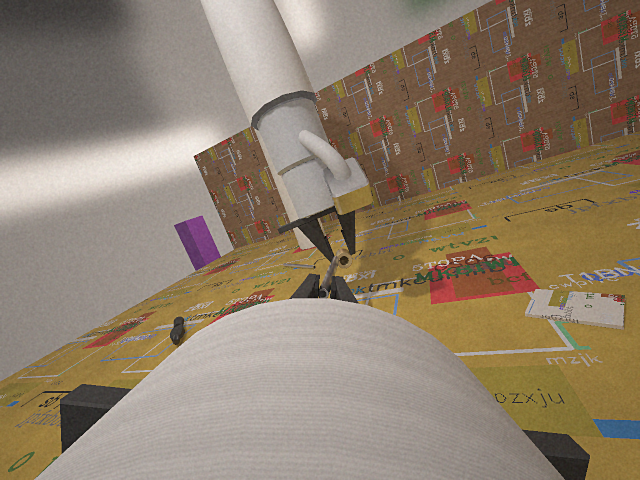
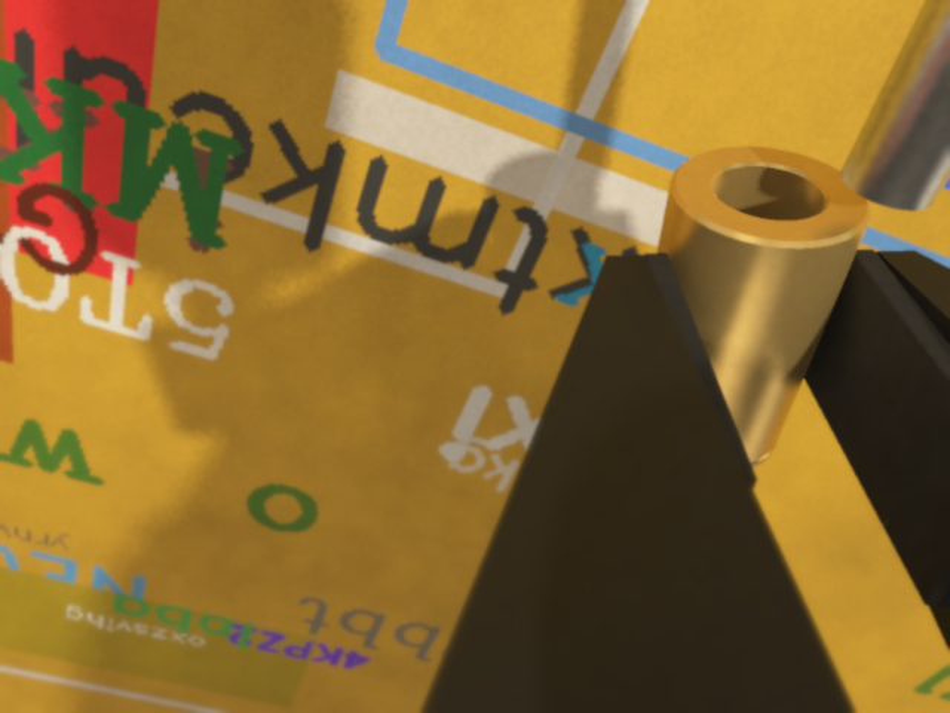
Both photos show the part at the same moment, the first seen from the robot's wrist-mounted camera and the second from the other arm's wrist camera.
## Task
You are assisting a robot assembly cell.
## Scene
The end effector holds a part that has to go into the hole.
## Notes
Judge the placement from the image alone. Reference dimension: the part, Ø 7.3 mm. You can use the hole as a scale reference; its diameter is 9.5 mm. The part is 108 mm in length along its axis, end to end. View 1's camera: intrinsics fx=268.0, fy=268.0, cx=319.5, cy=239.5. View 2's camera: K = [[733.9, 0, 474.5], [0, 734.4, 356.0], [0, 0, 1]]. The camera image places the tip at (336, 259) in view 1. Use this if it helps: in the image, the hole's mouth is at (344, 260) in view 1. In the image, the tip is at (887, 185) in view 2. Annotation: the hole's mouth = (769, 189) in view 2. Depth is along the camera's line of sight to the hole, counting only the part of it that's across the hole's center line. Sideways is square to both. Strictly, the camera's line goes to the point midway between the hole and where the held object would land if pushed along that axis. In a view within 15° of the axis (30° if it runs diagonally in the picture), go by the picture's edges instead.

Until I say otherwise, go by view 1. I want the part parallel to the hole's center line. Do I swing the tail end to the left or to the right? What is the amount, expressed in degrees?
6° right
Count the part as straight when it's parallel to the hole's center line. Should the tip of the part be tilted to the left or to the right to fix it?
The tip should be tilted to the left.
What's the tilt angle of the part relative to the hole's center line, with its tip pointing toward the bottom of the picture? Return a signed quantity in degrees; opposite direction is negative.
-1
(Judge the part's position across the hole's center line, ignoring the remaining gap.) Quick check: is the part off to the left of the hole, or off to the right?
It's off to the left.
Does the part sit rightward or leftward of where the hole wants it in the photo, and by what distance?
Leftward, 8.5 mm
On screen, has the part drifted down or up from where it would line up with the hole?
Up
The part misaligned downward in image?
No
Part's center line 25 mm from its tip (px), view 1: (334, 264)
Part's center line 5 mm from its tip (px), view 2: (918, 127)
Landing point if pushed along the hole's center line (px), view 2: (872, 219)
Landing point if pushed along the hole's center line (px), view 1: (336, 258)
